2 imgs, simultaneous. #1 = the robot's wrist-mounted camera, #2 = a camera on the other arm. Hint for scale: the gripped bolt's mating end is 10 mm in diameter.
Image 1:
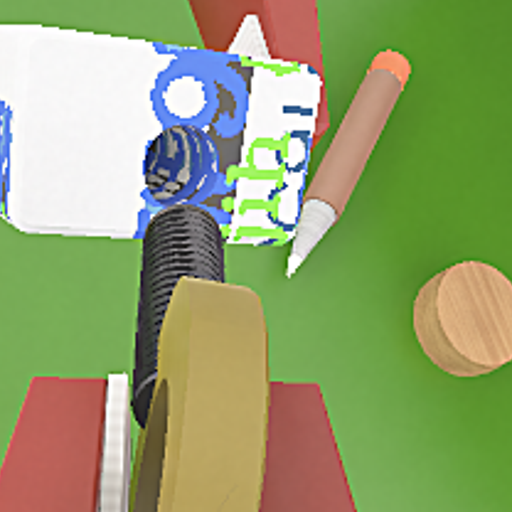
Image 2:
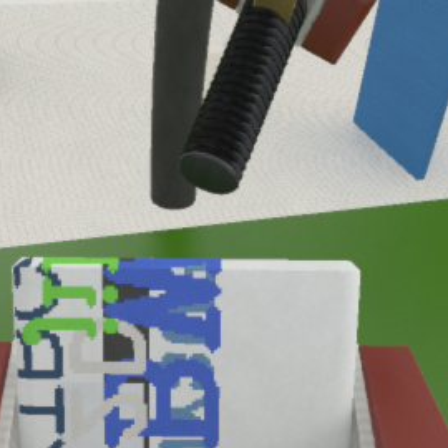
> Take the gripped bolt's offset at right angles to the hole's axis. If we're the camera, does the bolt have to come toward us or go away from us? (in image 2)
toward us
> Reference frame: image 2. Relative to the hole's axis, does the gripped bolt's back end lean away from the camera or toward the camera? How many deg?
22° away
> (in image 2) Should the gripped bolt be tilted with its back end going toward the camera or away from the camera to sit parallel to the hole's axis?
Toward
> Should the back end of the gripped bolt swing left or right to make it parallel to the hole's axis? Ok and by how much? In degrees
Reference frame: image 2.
20° left
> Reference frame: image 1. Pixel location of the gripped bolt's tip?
[183, 238]
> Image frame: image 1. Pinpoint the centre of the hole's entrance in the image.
[182, 167]
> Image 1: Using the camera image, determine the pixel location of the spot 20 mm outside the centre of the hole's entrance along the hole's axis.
[250, 191]
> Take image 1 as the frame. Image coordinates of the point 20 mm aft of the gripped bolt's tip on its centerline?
[181, 332]
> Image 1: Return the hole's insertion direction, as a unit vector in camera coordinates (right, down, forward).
[-0.39, -0.39, 0.83]
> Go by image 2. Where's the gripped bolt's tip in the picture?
[207, 176]
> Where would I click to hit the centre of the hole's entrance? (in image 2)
[176, 262]
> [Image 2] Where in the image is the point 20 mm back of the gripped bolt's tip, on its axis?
[251, 67]
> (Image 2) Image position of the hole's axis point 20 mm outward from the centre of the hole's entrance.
[177, 112]
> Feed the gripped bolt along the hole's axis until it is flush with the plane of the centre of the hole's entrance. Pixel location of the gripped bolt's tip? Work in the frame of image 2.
[206, 263]
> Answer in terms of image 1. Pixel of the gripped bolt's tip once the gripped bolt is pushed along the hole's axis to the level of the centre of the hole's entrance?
[145, 219]
